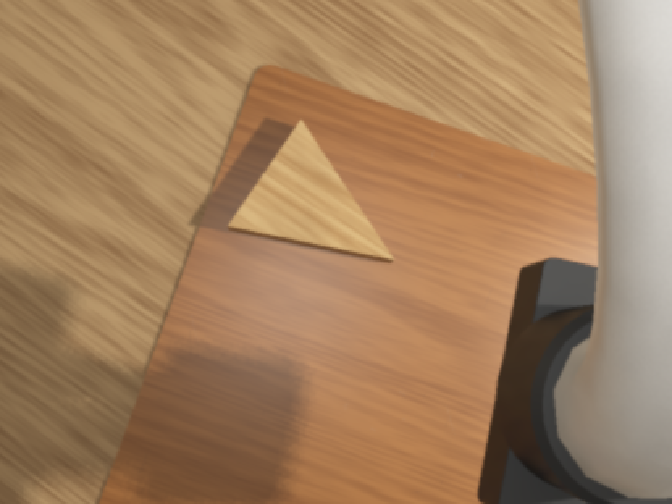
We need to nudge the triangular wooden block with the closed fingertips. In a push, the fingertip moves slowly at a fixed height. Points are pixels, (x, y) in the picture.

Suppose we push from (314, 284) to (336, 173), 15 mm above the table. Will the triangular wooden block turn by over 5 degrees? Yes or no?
Yes
